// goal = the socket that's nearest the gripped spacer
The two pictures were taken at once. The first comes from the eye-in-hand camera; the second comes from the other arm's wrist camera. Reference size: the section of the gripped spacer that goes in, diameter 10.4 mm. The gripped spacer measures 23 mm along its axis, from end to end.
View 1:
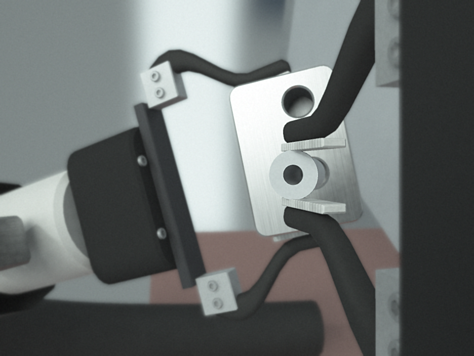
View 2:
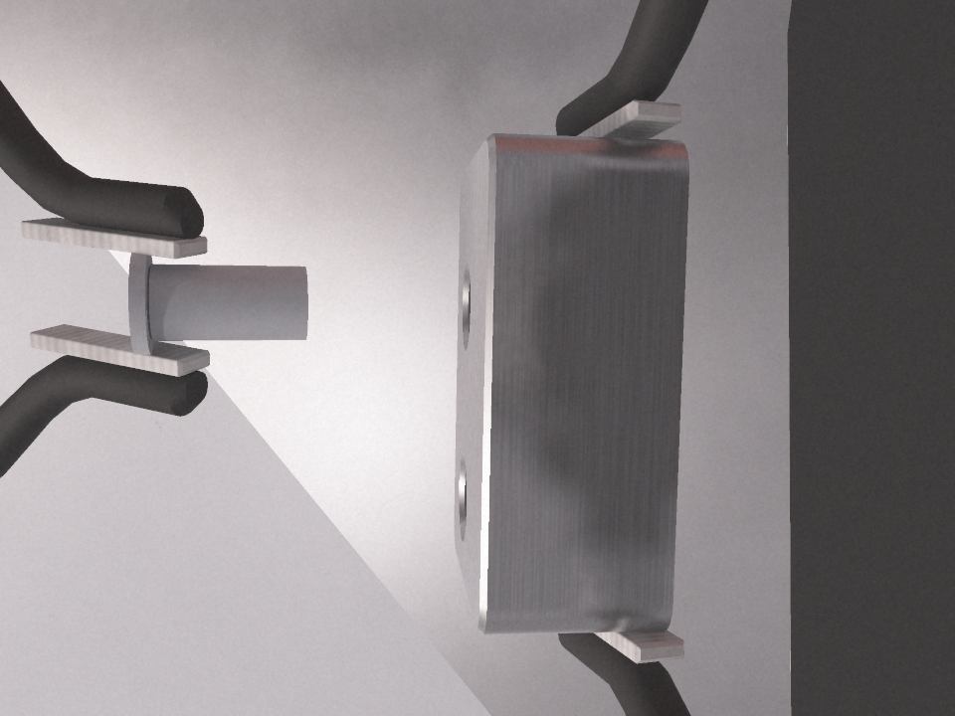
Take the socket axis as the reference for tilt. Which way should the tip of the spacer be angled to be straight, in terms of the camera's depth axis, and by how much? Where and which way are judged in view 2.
Toward the camera, 9.1°
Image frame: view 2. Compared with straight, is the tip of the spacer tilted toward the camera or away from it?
The tip is tilted 9.1° away from the camera.
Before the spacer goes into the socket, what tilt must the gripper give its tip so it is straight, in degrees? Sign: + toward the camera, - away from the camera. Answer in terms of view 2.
+9.1°
